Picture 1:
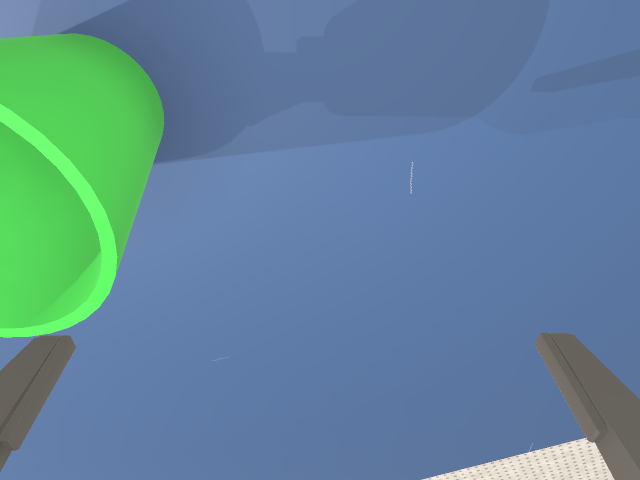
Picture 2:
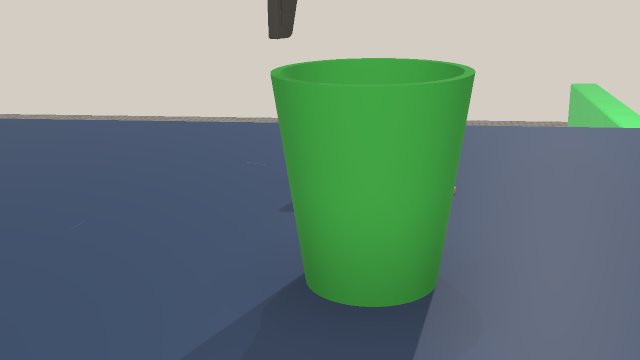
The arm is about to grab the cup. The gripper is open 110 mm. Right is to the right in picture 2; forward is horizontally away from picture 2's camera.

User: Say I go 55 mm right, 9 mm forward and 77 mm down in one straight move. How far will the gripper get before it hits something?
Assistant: About 85 mm
